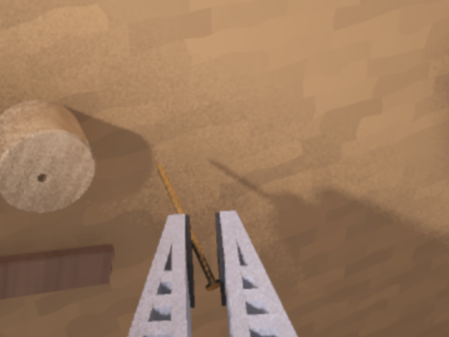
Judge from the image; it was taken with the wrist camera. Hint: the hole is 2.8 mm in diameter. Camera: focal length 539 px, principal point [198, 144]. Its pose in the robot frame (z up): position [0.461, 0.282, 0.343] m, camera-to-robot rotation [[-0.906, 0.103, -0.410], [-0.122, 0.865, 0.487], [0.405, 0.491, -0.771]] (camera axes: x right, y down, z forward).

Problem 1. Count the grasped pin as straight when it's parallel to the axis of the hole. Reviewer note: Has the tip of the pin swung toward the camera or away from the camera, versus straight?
The tip has swung 20° toward the camera.
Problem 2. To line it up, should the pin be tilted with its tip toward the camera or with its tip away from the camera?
Tilt it 20° with its tip away from the camera.
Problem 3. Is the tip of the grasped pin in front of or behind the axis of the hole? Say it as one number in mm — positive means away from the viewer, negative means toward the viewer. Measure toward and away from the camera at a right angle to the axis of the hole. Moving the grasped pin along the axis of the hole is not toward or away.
+13.4
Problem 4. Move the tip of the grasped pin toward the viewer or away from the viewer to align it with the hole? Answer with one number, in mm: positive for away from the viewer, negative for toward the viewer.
-13.4
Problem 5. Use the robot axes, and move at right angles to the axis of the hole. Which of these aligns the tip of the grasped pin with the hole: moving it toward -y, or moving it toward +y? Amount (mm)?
0.6 mm +y
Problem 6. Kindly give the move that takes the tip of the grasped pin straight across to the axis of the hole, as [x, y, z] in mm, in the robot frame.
[34.4, 0.6, 0.0]
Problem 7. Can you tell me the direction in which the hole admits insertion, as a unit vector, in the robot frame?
[0.00, 0.00, -1.00]
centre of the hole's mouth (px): [42, 178]
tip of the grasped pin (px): [157, 162]
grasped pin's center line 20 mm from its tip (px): [182, 216]
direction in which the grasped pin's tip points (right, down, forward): [-0.39, -0.75, 0.52]
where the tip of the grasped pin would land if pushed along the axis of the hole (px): [157, 162]
